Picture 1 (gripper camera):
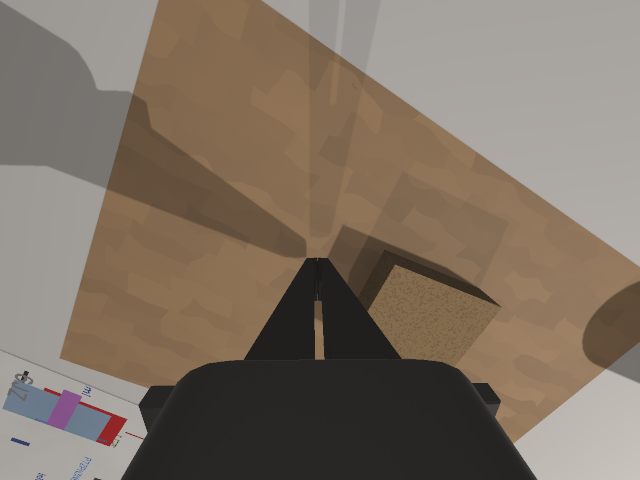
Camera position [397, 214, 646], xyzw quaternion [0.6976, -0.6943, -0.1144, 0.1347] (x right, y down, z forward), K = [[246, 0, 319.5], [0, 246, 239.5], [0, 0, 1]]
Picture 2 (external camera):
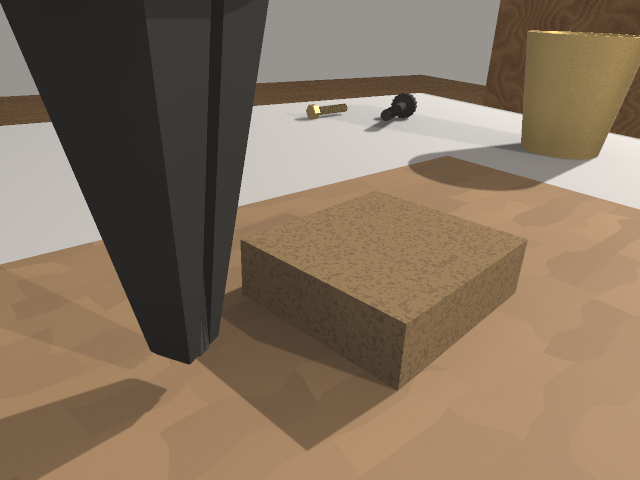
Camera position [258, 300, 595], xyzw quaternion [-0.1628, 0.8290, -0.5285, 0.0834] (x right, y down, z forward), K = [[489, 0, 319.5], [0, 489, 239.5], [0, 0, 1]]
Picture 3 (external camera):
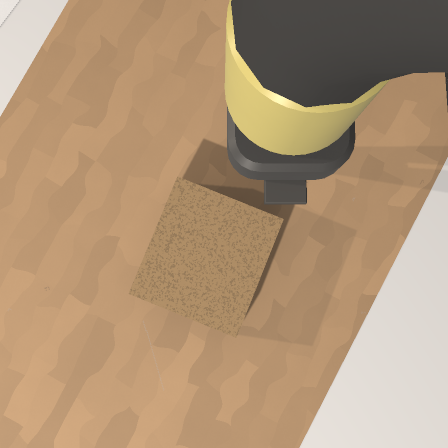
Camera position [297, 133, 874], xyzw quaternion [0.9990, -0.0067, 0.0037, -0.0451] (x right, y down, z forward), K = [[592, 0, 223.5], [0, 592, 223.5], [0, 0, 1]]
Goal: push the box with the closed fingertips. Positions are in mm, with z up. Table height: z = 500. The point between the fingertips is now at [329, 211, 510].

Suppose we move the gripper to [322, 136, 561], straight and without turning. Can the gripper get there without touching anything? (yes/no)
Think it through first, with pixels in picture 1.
Path of the gripper's tip: [317, 266] to [489, 331]
Height above the table: 10 mm to 61 mm
Nothing is in the way.
Answer: yes
